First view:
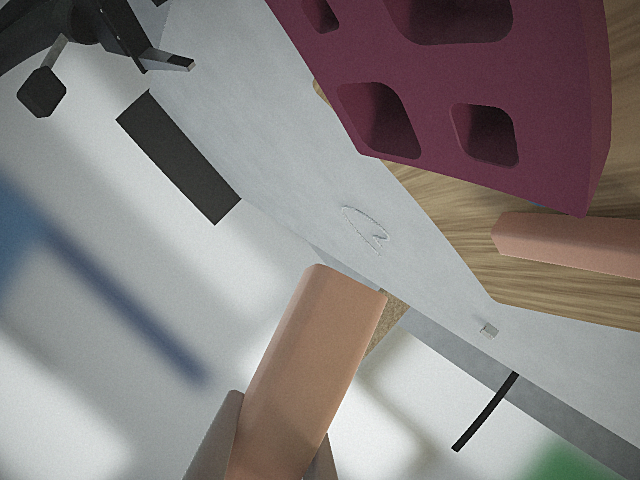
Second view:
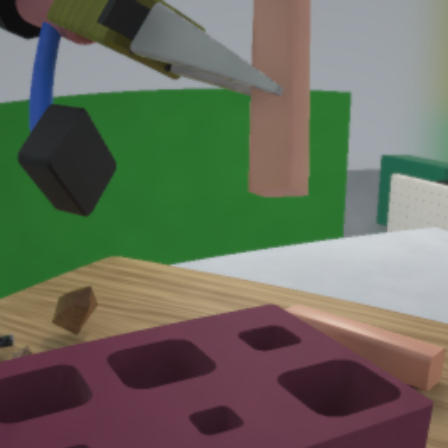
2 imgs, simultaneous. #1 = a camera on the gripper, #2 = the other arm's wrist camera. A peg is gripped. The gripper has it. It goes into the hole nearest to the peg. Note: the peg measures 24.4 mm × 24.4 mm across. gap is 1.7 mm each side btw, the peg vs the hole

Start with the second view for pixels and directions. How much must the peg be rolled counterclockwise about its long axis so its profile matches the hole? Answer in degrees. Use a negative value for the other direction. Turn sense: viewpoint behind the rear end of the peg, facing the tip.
-35

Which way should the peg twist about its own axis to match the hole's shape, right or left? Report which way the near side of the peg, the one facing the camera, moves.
Left

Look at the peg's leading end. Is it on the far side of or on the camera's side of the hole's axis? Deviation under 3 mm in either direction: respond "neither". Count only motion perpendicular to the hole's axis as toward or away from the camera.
Camera's side

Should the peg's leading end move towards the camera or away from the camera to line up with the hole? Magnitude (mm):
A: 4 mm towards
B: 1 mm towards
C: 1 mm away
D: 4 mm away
D

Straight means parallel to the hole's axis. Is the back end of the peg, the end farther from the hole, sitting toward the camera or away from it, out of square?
Away from it

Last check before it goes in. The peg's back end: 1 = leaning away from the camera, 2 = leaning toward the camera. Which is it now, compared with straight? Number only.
1

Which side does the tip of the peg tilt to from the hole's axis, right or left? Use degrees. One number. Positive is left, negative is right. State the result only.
0
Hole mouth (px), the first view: [483, 135]
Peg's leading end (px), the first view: [344, 283]
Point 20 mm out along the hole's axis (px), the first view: [459, 166]
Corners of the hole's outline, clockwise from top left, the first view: [446, 102], [509, 109], [519, 170], [463, 156]
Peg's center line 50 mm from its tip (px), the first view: [276, 425]
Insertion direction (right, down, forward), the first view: [0.68, -0.71, 0.17]
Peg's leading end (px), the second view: [278, 192]
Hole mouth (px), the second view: [269, 337]
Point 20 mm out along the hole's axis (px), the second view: [270, 302]
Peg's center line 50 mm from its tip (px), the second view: [280, 96]
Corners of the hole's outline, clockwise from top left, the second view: [234, 333], [277, 324], [305, 341], [259, 352]
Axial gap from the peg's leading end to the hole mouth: 79 mm
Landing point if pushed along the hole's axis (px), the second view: [274, 340]
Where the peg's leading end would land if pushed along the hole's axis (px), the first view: [474, 135]
